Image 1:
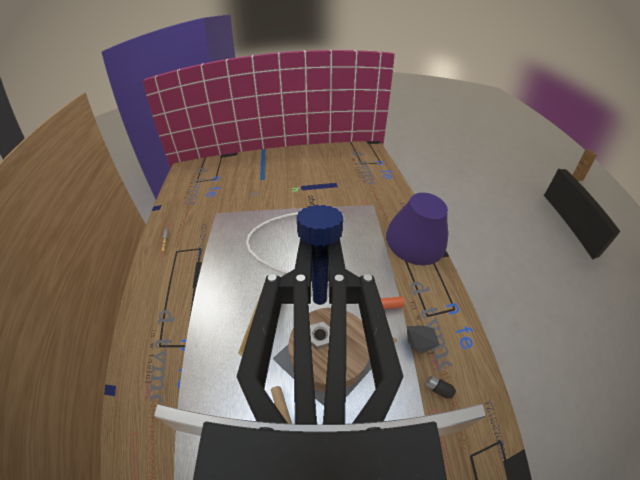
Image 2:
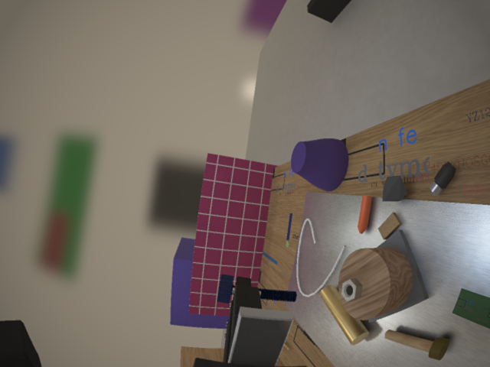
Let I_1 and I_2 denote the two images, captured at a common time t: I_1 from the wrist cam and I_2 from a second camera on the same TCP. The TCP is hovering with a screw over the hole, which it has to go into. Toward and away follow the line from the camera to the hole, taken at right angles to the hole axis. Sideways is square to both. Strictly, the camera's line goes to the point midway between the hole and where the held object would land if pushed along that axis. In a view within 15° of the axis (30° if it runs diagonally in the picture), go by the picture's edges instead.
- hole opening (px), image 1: (320, 333)
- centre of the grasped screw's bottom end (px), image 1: (319, 299)
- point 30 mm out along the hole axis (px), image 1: (320, 321)
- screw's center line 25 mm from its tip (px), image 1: (319, 276)
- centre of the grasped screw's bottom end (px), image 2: (295, 296)
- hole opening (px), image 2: (348, 290)
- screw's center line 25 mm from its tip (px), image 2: (271, 294)
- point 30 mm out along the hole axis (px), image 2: (328, 293)
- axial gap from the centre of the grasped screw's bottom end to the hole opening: 72.6 mm
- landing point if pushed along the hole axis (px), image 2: (348, 290)
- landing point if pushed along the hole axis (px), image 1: (320, 333)

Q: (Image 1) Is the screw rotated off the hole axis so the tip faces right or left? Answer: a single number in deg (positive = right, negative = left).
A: 0

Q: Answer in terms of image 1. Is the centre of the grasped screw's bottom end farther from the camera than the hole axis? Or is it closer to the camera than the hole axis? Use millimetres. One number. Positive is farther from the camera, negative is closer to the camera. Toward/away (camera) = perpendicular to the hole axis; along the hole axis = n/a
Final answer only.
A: -0.1

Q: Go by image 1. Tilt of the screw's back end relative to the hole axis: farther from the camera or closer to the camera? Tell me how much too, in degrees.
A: 12° farther
